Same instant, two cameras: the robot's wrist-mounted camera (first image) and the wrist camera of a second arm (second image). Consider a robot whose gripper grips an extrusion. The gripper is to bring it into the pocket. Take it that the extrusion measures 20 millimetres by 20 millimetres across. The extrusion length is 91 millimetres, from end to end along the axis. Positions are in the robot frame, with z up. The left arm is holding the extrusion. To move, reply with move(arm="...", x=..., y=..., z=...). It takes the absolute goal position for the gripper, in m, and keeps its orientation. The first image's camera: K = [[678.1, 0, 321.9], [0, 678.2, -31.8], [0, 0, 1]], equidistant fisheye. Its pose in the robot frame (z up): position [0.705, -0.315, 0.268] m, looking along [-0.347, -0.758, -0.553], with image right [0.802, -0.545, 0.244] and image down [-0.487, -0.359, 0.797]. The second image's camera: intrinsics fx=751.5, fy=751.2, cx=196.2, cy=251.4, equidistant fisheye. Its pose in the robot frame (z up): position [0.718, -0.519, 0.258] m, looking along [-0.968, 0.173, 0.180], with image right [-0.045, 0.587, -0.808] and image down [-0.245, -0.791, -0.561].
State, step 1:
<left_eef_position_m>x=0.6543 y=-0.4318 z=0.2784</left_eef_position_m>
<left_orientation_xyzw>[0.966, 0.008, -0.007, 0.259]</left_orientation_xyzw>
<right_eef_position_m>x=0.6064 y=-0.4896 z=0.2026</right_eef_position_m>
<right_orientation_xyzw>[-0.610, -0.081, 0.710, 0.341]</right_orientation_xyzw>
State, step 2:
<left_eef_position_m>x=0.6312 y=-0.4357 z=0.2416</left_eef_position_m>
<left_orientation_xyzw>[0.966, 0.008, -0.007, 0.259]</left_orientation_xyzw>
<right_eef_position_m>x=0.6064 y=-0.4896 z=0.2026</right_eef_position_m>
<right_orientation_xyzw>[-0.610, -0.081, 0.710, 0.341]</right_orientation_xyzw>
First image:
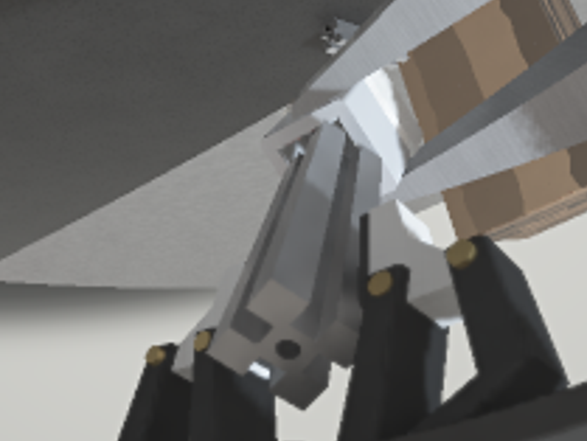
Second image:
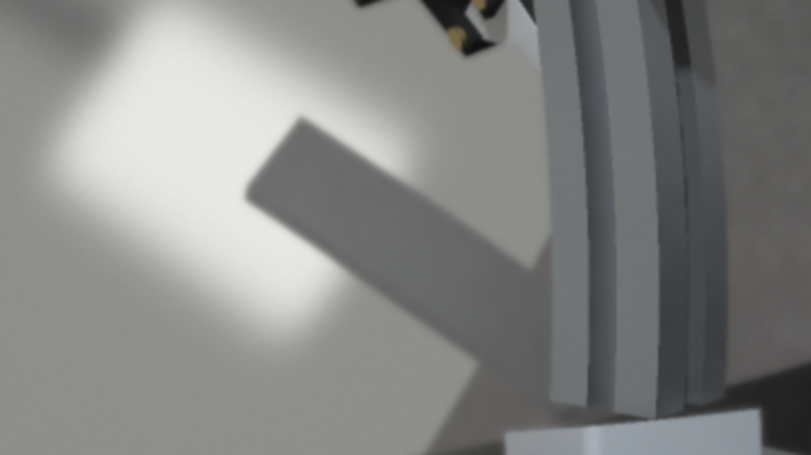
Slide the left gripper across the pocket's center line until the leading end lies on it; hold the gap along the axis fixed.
move(arm="left", x=0.6276, y=-0.4358, z=0.2418)

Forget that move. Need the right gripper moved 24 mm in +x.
move(arm="right", x=0.6304, y=-0.4896, z=0.2026)

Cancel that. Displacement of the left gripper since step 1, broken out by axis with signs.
x=-0.0231 y=-0.0039 z=-0.0368
